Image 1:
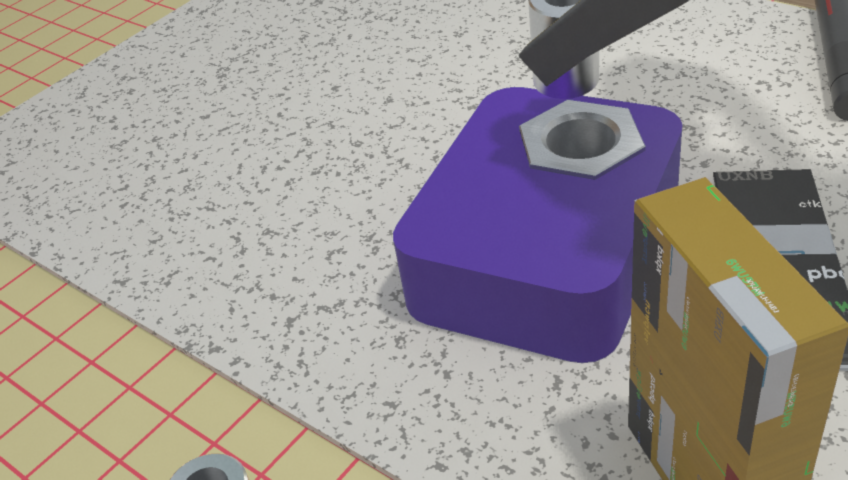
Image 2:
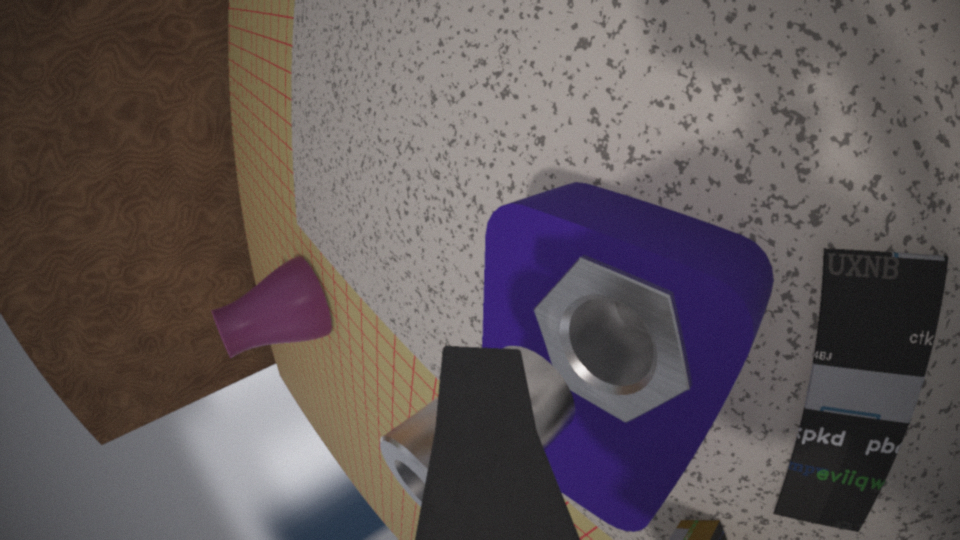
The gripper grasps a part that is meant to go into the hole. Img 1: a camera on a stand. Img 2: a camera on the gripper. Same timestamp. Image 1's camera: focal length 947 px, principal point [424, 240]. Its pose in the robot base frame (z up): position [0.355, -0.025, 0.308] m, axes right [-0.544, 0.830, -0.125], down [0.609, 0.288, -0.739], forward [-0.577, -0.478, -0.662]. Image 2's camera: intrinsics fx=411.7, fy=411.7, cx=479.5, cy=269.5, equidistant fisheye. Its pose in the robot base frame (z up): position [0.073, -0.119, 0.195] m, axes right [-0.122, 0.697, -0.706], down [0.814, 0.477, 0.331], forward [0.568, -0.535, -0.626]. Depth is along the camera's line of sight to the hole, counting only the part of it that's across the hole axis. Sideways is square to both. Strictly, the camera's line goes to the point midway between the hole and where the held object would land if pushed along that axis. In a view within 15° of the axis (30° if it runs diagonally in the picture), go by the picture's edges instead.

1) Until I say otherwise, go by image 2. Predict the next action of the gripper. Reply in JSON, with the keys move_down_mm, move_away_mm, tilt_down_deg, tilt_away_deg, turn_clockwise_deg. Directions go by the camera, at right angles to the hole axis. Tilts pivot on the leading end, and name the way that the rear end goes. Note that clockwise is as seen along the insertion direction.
{"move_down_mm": 3.3, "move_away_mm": -2.5, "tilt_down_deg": -3, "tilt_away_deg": -3, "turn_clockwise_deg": 0}
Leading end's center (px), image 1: [565, 78]
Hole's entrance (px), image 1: [580, 134]
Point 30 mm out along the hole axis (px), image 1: [579, 53]
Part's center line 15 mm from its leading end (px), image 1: [564, 37]
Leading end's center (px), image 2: [531, 390]
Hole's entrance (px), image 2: [605, 347]
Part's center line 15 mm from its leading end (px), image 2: [478, 437]
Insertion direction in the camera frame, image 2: [0.71, -0.33, 0.63]
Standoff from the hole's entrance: 20.9 mm
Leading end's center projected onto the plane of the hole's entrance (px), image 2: [589, 341]
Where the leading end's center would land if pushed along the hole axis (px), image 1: [567, 134]

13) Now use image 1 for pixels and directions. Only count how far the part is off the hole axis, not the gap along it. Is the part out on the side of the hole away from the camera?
Yes
